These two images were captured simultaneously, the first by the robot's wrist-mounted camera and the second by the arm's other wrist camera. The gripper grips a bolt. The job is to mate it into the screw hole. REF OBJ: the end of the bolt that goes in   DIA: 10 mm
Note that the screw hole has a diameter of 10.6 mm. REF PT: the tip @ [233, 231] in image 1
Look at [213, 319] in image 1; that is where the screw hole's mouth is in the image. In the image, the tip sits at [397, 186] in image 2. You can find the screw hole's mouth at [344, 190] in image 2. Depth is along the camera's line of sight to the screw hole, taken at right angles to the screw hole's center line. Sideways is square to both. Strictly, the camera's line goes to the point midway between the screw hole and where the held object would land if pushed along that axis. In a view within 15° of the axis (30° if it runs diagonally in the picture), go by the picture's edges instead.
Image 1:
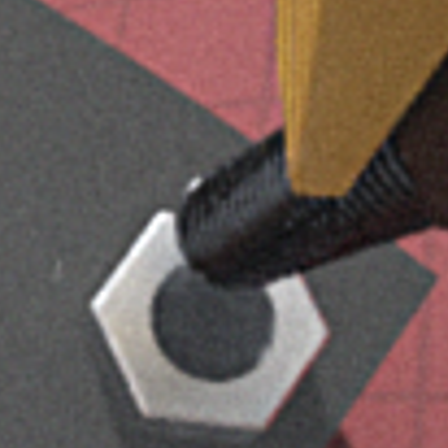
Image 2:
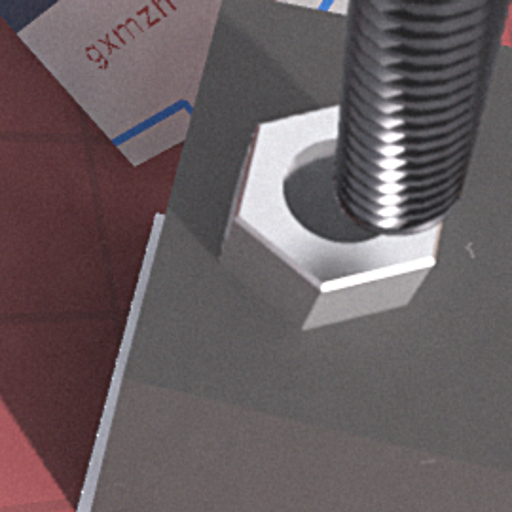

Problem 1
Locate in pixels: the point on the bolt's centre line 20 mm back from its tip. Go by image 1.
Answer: [341, 179]
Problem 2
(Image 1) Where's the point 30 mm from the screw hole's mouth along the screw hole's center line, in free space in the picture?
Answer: [297, 213]
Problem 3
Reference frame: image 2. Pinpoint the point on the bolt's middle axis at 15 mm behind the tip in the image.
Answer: [417, 66]
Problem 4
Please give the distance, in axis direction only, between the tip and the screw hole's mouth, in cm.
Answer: 0.9
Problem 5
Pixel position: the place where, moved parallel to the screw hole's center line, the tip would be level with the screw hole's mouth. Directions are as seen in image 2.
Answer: [368, 238]
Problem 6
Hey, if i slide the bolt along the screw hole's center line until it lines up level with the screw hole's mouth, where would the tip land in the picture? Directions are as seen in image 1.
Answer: [214, 259]
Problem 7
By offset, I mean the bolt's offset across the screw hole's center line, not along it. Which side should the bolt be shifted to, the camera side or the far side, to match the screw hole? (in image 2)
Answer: The far side, 4 mm.
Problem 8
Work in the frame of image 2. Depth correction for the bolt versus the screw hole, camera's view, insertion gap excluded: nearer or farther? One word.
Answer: farther
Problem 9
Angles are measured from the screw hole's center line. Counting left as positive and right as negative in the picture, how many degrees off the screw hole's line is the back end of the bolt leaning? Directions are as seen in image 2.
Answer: 10.6°
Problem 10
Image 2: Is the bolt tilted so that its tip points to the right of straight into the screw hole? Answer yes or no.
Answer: yes
